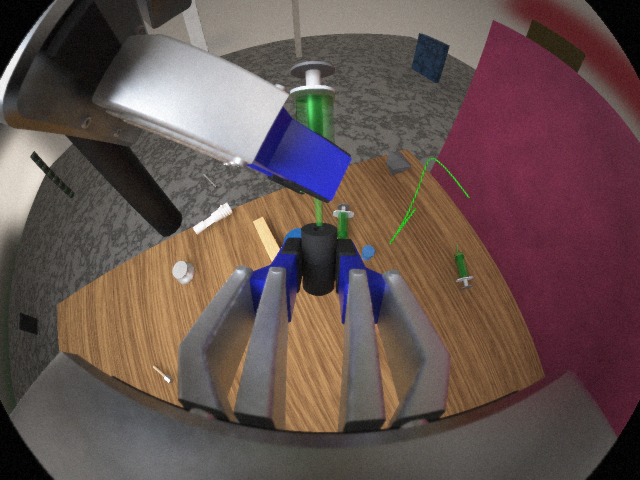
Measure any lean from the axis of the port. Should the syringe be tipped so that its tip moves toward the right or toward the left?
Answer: Its tip should move toward the left.

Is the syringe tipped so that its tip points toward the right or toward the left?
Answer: Its tip points toward the right.

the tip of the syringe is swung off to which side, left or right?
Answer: right

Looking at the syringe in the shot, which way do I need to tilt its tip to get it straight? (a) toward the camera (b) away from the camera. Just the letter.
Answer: b

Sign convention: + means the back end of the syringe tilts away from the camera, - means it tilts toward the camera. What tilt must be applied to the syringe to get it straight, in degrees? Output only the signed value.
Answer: -3

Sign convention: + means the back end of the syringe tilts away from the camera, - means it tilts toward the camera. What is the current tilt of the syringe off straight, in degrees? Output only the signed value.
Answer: +3
